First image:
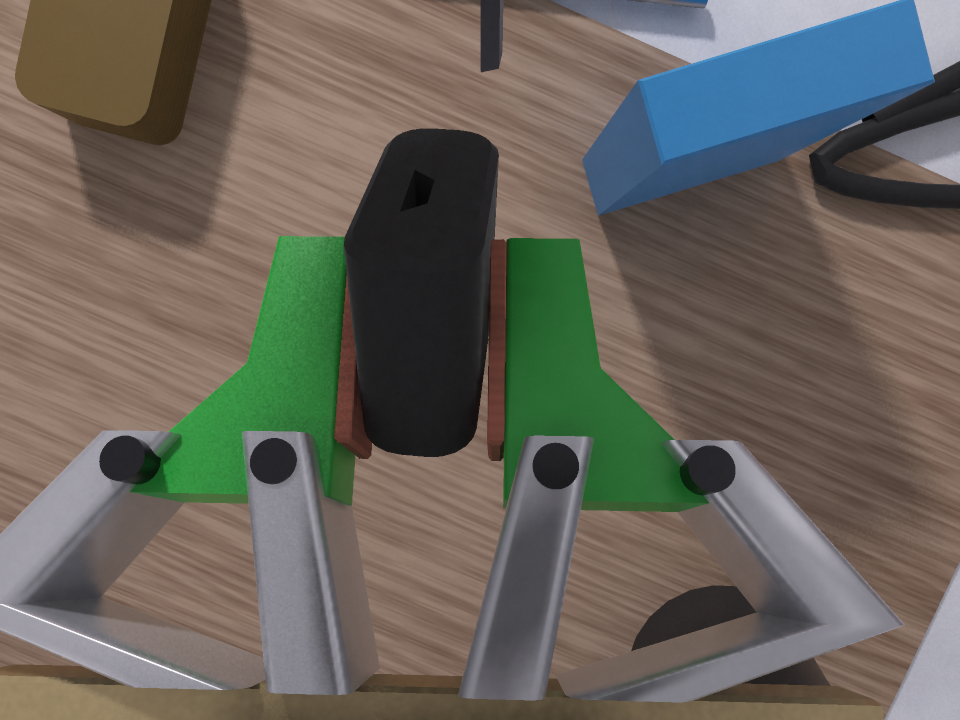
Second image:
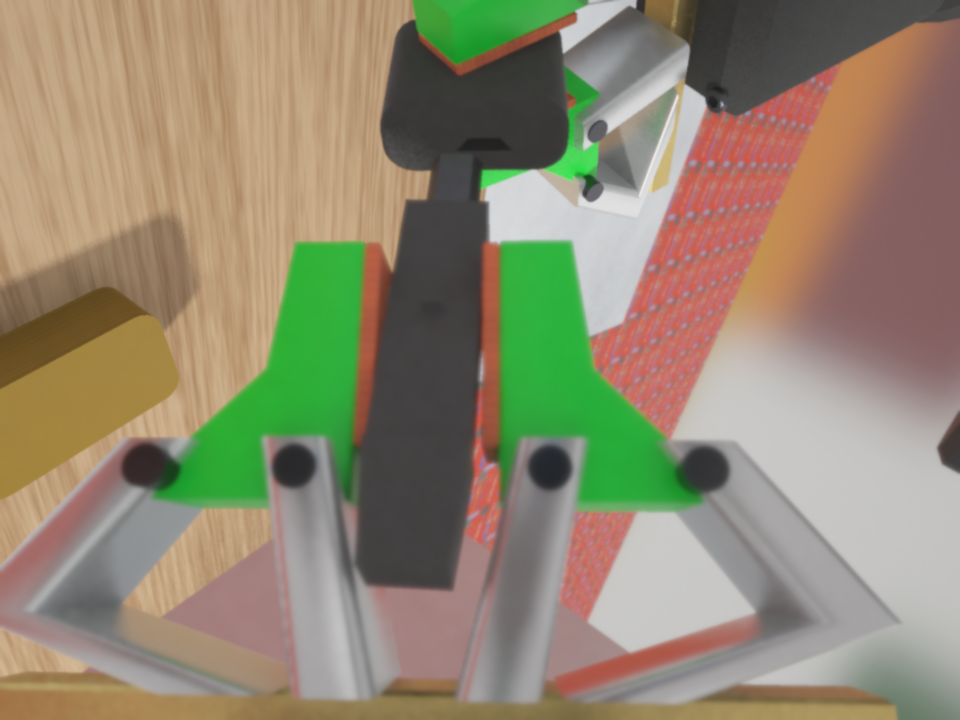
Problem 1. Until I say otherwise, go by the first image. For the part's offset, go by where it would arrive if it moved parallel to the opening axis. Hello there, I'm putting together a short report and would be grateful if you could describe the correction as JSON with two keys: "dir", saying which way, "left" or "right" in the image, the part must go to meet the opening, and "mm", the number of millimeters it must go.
{"dir": "left", "mm": 7.0}
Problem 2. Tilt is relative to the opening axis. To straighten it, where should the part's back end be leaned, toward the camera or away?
It should be leaned toward the camera.
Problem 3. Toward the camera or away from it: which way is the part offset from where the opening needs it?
Away
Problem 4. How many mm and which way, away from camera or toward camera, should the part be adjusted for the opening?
2.6 mm toward the camera.
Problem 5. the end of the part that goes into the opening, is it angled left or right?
right
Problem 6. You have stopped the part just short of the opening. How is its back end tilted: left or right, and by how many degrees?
Left, 2°
